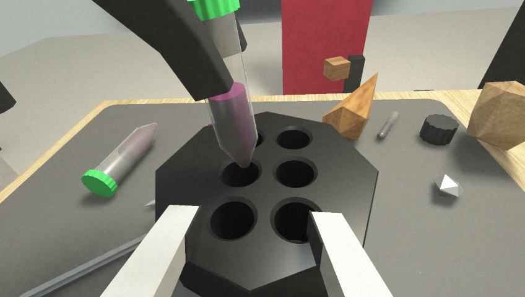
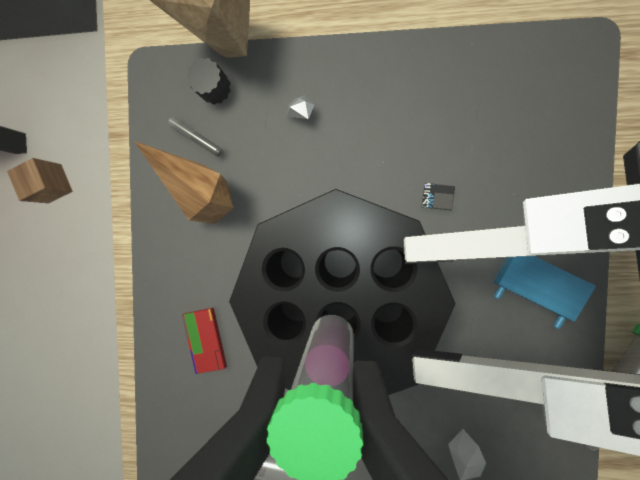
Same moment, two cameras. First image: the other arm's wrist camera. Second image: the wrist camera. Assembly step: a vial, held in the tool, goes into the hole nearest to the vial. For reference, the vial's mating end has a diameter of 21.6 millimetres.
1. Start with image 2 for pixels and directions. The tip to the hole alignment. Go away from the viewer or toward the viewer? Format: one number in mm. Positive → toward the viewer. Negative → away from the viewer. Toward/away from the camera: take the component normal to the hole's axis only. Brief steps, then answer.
Image 2: tip at (334, 320), hole at (338, 324)
Image 1: tip at (244, 165), hole at (240, 170)
Let g be the gap along the axis, d the offset away from image 2's camera, and s the offset to the right in image 2
s ≈ -2.3 mm
In image 2 it looks -1.6 mm out along the axis: 0.32 g + 0.95 d + 0.02 s = -1.6
In image 1 it looks 2.7 mm out along the axis: 0.71 g + 0.31 d - 0.63 s = 2.7
Solving: g = 2.9 mm, d = -2.6 mm
Answer: -2.6

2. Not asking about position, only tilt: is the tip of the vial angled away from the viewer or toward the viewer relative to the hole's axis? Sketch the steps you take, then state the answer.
Tip at (334, 320)
50 mm back along its center line: (326, 367)
If it were straight, that would be at (326, 358)
The difference has a component of 8.9 px away from the viewer
At about 2.39 px/mm, that's 8.9 / 2.39 = 3.7 mm
Its tail end leans asin(3.7 / 50) = 4° that way, so its tip points toward the viewer
Answer: toward
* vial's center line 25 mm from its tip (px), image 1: (236, 131)
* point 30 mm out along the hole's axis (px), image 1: (233, 129)
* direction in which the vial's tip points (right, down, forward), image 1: [0.16, 0.76, 0.63]
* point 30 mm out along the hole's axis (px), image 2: (334, 344)
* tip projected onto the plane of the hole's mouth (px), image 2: (335, 318)
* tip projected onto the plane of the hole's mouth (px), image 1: (245, 168)
